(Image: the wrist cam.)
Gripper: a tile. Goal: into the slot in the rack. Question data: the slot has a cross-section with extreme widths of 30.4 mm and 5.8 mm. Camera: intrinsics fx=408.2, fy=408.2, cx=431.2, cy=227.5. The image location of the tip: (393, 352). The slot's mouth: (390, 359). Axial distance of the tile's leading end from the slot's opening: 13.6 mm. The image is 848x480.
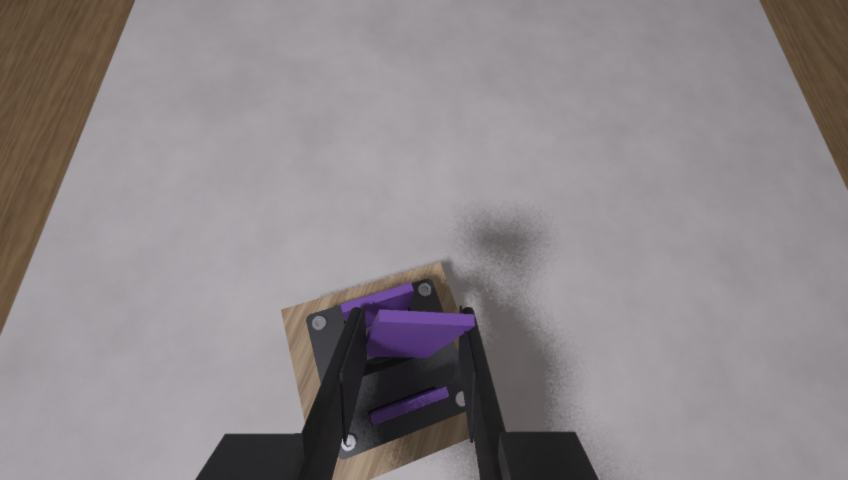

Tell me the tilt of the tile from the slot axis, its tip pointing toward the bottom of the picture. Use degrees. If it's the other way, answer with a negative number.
3
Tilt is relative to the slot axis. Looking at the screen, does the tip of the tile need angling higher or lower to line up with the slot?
Higher
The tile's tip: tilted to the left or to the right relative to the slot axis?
Left
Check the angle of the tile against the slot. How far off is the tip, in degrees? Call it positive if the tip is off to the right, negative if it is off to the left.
-7°
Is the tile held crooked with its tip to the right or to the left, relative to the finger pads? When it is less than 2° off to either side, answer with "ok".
Left
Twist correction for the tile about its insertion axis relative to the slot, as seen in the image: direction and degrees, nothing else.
counterclockwise 19°
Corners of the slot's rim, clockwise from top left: (355, 364), (420, 342), (424, 354), (359, 377)
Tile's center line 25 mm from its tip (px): (404, 342)
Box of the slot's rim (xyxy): [355, 342, 424, 377]
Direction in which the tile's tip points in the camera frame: [-0.24, 0.43, 0.87]
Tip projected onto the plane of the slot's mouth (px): (392, 356)
